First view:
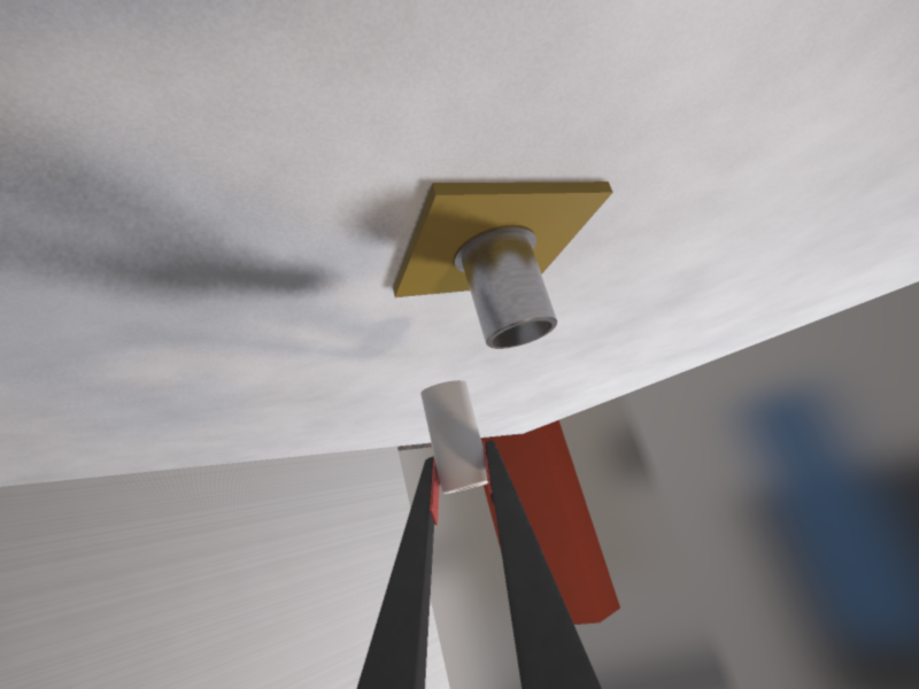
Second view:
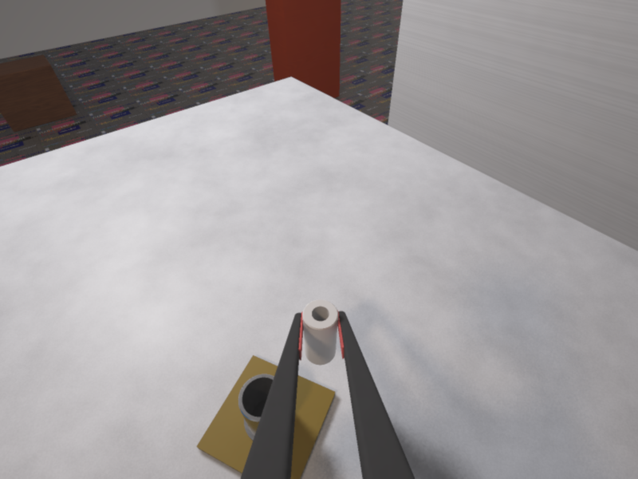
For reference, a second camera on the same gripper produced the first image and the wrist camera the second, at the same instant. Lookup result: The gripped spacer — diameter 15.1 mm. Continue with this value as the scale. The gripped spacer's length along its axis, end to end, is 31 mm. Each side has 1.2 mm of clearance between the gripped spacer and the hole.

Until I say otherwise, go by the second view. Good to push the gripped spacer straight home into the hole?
No. Move the gripped spacer 31 mm left and 14 mm toward the camera. Then guide it straight in.
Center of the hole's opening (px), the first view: (522, 334)
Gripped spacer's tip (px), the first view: (443, 388)
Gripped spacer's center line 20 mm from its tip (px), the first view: (458, 450)
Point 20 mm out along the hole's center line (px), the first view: (543, 402)
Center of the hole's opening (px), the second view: (261, 396)
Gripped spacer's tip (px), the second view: (320, 350)
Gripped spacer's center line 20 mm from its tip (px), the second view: (320, 328)
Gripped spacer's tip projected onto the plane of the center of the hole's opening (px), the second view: (320, 353)
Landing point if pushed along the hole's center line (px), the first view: (441, 377)
